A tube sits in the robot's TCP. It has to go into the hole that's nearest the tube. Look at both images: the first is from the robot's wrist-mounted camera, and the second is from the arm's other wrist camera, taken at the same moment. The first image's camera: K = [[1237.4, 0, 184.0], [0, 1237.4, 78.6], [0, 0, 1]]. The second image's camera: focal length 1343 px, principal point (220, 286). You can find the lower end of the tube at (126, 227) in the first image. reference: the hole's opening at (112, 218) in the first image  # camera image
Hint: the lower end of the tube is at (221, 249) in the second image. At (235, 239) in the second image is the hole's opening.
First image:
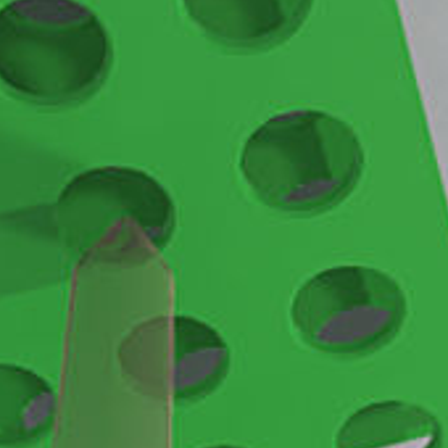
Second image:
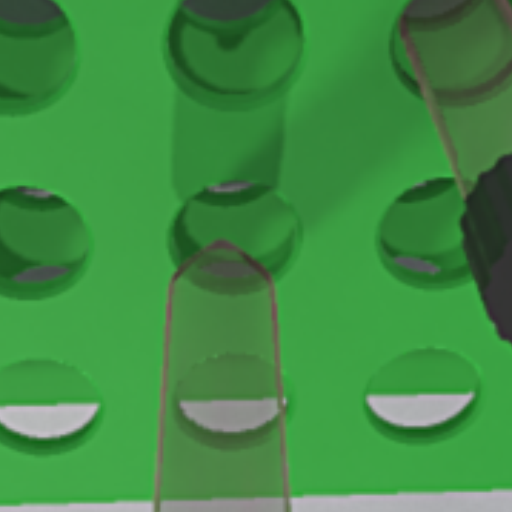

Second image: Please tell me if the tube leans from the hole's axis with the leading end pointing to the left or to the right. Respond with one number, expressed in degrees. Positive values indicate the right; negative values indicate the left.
2

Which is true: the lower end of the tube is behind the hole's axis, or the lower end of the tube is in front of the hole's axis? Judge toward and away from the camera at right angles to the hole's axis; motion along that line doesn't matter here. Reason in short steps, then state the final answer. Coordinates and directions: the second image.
The second image: leading end at (221, 249), hole at (235, 239)
The first image: leading end at (126, 227), hole at (112, 218)
Let g be the gap along the axis, d the offset away from the second image's camera, and s the offset to the right in the second image
s ≈ -1.9 mm
In the second image it looks 1.2 mm out along the axis: 0.53 g + 0.85 d + 0.01 s = 1.2
In the first image it looks 1.2 mm out along the axis: 0.56 g - 0.34 d - 0.76 s = 1.2
Solving: g = 0.3 mm, d = 1.2 mm
Answer: Behind

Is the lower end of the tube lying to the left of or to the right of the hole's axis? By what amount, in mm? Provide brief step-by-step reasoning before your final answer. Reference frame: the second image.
Leading end at (221, 249), hole at (235, 239)
Gap along the axis ≈ 0.3 mm
Pushed straight in, it lands at (221, 248)
Its miss has a component of 14.5 px to the left
Scale that way ≈ 7.58 px/mm
Offset = 14.5 / 7.58 = 1.9 mm
Answer: 1.9 mm left

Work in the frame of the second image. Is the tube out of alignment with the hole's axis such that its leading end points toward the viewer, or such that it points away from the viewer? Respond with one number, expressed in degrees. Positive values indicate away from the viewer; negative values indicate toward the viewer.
4
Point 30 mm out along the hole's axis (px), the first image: (111, 358)
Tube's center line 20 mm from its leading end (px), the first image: (120, 323)
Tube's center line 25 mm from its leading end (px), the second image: (221, 353)
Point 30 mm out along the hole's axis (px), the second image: (248, 378)
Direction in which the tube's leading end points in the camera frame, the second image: [0.00, -0.50, 0.86]
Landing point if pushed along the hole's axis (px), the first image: (126, 225)
